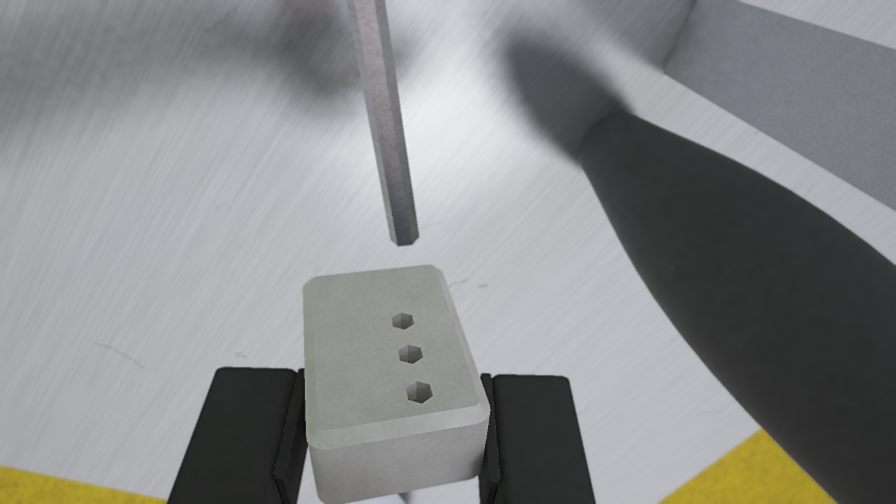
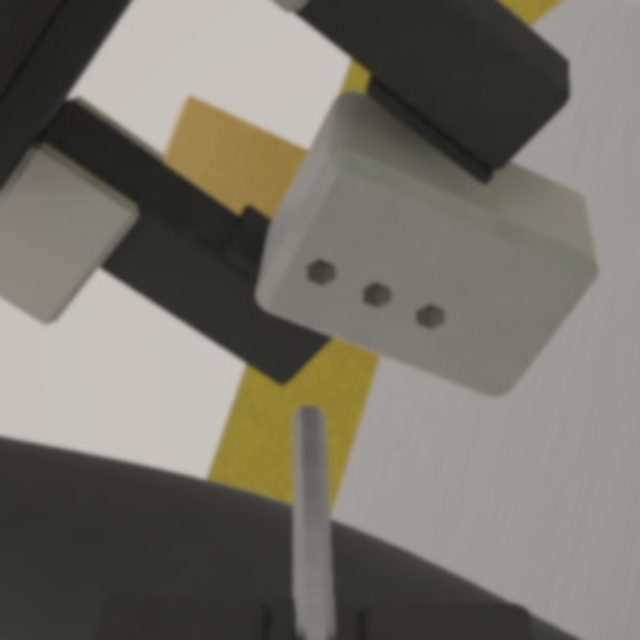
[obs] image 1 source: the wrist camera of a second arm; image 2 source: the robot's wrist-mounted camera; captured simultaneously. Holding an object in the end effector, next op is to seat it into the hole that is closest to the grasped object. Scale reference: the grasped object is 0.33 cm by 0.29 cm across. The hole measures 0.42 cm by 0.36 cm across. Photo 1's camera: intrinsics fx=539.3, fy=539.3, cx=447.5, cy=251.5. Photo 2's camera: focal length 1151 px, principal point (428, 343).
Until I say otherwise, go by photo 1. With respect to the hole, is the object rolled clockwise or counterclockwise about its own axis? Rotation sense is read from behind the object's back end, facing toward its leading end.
Counterclockwise

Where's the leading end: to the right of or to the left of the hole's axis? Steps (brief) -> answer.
Leading end at (405, 239), hole at (419, 392)
Gap along the axis ≈ 27.1 mm
Pushed straight in, it lands at (405, 394)
Its miss has a component of 13.4 px left
Scale that way ≈ 6.97 px/mm
Offset = 13.4 / 6.97 = 1.9 mm
So: Left

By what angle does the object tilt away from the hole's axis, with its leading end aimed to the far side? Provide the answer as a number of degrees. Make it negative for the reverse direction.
-2

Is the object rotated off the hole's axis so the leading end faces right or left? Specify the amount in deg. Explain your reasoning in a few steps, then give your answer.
Leading end at (405, 239)
20 mm back along its center line: (375, 60)
If it were straight, that would be at (404, 61)
The difference has a component of 29.2 px left
At about 10.93 px/mm, that's 29.2 / 10.93 = 2.7 mm
Its back end leans asin(2.7 / 20) = 8° that way, so its leading end points right
So: Right, 8°
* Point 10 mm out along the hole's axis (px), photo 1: (420, 343)
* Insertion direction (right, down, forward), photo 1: [-0.04, 0.80, 0.59]
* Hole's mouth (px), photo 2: (321, 272)
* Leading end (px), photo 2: (308, 415)
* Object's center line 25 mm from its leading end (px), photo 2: (313, 599)
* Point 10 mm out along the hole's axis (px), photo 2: (314, 324)
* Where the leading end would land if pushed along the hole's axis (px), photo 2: (327, 261)
